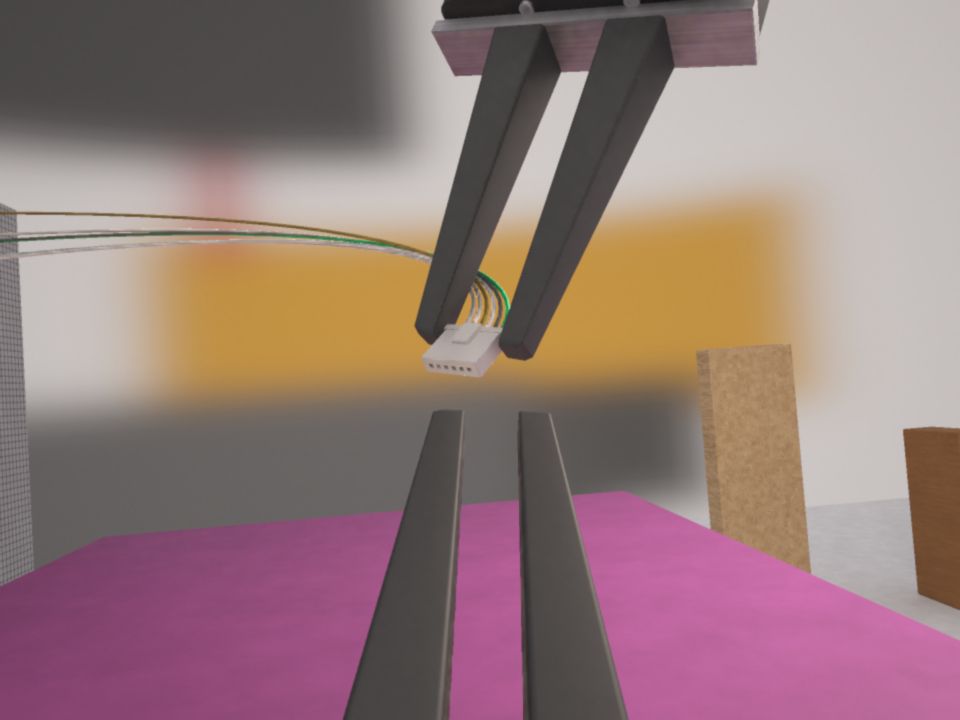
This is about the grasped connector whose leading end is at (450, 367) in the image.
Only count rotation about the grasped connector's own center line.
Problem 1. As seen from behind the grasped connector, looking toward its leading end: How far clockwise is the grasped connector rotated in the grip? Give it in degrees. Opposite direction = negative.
8
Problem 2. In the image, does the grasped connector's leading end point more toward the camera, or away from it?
toward
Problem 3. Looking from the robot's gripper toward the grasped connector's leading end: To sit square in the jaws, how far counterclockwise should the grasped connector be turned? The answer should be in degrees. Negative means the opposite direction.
8
